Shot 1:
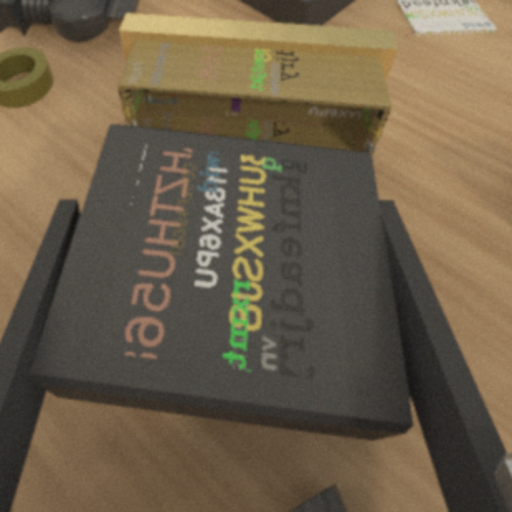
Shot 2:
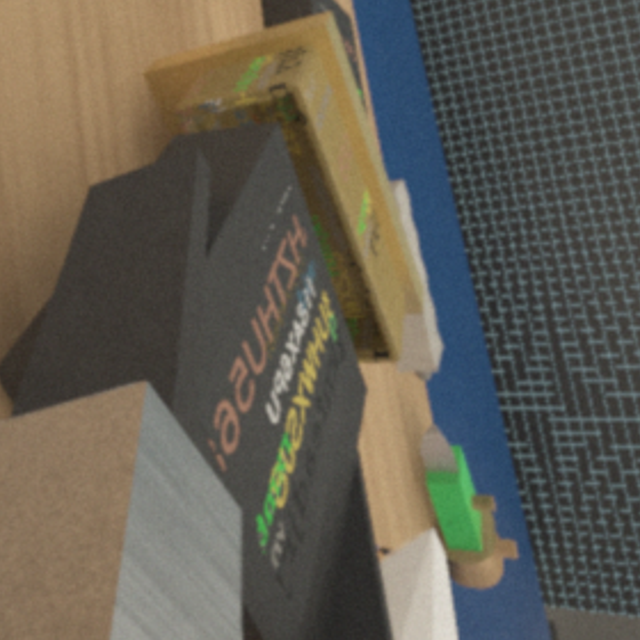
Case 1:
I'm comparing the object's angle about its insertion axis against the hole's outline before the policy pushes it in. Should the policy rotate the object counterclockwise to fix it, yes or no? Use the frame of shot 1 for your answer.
Yes.
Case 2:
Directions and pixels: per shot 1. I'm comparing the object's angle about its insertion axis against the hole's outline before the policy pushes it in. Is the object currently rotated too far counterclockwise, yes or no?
No.
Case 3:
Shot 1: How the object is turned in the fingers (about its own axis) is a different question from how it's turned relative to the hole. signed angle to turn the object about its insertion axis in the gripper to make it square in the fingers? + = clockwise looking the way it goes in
-3°
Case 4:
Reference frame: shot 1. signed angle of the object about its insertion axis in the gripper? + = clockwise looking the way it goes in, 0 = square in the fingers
+3°
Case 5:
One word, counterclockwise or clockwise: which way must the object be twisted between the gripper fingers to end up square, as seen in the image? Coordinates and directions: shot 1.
counterclockwise
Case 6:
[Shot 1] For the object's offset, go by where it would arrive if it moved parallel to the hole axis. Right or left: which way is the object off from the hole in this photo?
It's off to the left.
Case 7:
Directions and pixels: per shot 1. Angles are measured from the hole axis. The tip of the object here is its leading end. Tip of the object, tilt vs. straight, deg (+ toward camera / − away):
3°
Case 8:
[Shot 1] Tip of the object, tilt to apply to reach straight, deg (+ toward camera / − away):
-3°
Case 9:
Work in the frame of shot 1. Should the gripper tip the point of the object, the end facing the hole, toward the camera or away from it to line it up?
Away from it
